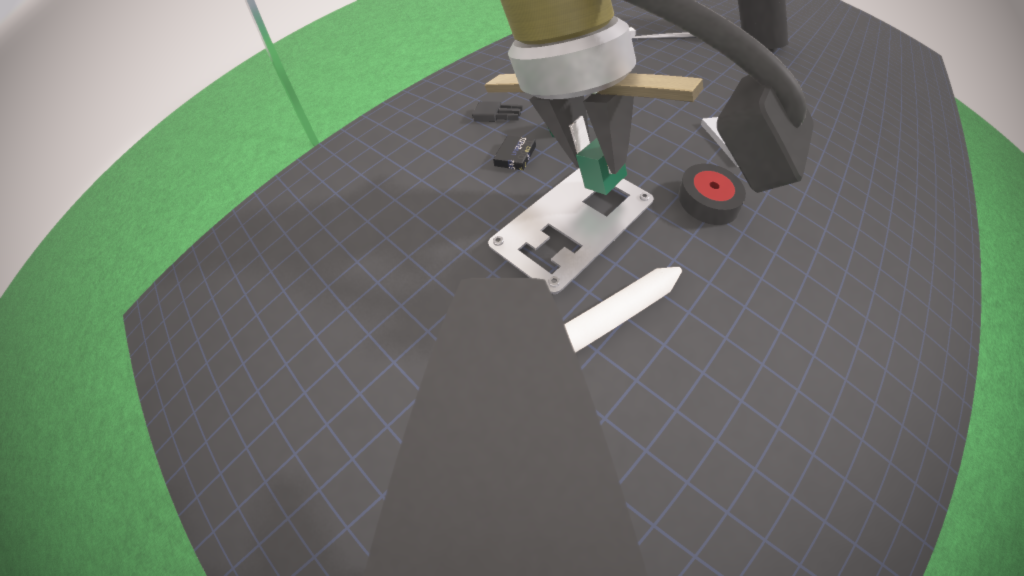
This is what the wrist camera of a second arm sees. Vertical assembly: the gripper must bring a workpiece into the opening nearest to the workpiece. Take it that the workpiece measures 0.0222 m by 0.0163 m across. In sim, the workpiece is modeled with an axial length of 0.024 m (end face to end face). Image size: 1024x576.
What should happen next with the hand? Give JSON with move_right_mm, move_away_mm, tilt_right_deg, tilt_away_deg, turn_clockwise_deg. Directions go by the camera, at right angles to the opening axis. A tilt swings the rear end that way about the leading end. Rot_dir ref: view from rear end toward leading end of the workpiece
{"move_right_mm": 1.0, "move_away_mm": -3.6, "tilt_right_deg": 14, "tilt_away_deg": -7, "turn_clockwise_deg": 1}
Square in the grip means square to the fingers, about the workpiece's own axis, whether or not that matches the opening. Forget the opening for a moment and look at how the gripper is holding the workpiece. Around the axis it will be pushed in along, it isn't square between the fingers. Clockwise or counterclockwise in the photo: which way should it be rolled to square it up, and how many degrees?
counterclockwise, 7 degrees
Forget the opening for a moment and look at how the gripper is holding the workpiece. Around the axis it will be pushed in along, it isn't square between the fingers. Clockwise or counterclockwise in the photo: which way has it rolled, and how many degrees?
clockwise, 7 degrees
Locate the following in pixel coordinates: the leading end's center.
[606, 181]
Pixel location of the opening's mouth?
[606, 198]
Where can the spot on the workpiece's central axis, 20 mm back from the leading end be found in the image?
[599, 153]
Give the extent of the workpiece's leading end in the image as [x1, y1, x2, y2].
[584, 169, 627, 195]
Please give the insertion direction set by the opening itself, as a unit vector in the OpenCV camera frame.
[0.10, 0.55, 0.83]
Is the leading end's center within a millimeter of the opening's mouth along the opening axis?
No
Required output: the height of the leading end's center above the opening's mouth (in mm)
10.5 mm
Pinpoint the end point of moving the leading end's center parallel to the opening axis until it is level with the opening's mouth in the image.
[605, 194]
